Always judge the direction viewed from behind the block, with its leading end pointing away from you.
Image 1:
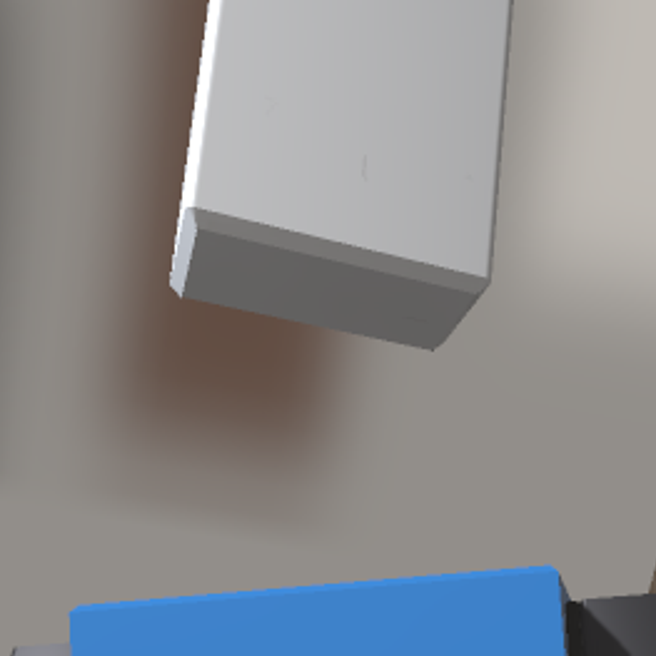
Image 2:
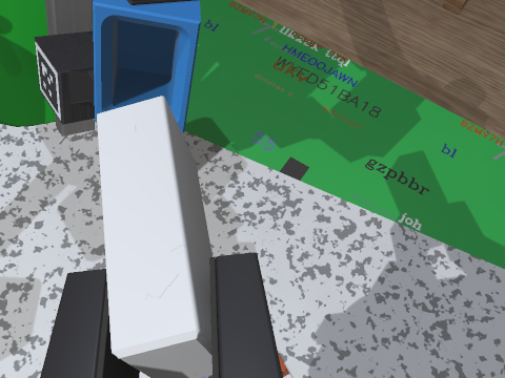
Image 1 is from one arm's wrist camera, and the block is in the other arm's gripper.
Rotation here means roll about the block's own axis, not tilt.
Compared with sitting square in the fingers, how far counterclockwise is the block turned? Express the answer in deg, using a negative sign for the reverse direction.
6
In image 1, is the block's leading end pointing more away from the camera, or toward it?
toward
